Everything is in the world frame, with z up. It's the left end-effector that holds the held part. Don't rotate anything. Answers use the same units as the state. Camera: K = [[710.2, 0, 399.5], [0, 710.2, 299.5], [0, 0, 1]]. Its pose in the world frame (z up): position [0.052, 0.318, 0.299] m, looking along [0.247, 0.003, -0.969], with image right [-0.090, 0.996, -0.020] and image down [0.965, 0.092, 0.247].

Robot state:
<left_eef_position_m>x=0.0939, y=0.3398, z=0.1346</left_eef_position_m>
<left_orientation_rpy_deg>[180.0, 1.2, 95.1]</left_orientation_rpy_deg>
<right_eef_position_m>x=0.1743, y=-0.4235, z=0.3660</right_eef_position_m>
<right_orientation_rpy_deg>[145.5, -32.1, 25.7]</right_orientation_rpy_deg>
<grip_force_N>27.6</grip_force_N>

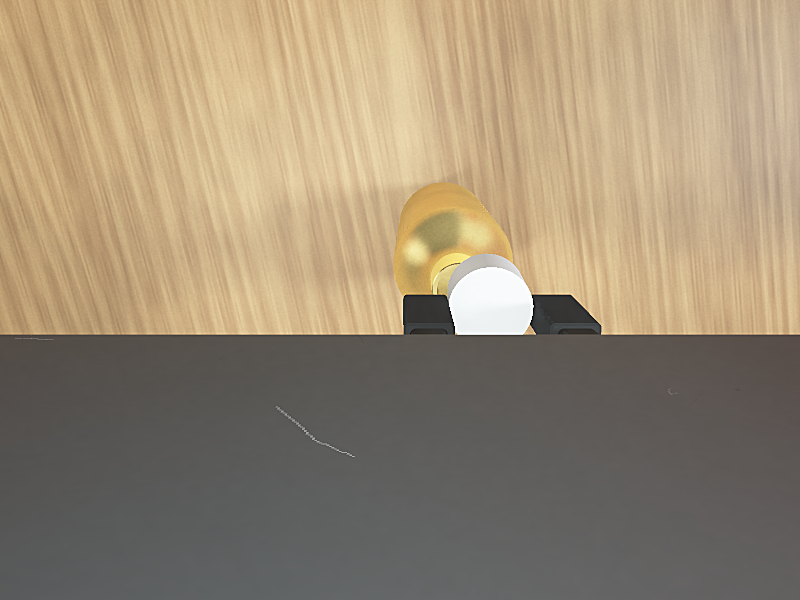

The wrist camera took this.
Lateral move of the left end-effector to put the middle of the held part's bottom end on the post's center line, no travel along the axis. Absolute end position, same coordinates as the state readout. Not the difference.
x=0.0965, y=0.3341, z=0.1346
